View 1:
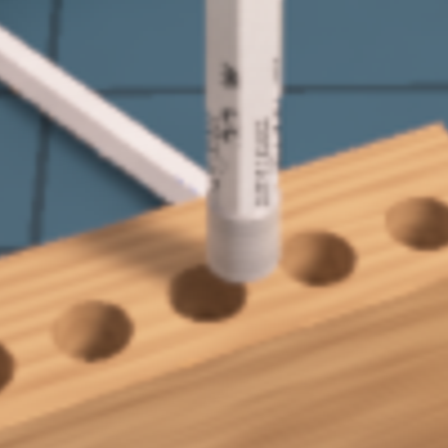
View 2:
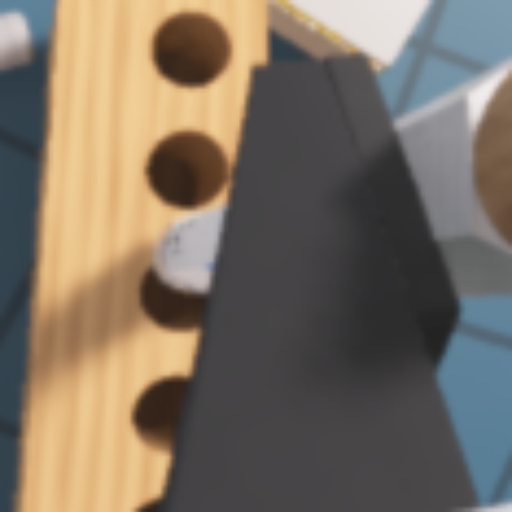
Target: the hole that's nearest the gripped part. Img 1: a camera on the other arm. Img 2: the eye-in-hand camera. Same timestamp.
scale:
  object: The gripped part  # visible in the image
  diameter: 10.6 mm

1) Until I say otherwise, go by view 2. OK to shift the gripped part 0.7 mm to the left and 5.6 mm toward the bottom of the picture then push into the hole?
Yes. It's already straight, so go ahead.
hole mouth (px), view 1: (207, 293)
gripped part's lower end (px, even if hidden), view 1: (243, 262)
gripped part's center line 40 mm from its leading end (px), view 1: (243, 42)
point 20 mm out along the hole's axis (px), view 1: (206, 195)
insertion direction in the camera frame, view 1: [0.03, 0.70, 0.72]
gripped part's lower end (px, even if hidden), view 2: (190, 253)
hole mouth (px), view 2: (182, 292)
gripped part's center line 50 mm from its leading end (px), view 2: (250, 242)
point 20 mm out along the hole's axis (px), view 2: (203, 294)
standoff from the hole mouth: 4.7 mm
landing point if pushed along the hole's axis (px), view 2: (186, 254)
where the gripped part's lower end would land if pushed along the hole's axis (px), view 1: (242, 283)
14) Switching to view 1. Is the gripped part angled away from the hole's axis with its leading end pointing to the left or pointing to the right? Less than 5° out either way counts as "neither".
neither
